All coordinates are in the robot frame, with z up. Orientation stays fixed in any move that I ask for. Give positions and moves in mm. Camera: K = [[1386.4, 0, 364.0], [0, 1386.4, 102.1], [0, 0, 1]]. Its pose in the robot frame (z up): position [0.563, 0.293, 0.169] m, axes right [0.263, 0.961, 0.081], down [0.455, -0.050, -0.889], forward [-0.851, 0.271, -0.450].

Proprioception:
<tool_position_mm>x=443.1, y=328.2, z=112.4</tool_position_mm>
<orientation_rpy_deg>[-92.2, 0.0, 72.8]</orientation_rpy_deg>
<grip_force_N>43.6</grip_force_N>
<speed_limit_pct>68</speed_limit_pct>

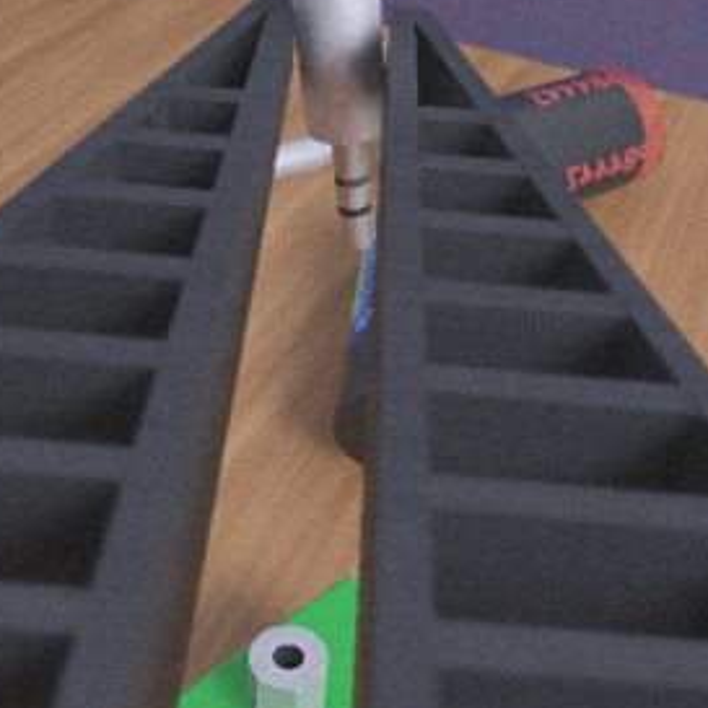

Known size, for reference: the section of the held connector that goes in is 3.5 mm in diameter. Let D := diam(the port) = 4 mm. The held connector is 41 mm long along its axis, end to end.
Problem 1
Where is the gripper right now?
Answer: x=443.1, y=328.2, z=112.4
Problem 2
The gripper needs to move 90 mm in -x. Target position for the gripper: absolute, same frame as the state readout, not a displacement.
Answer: x=353.1, y=328.2, z=112.4
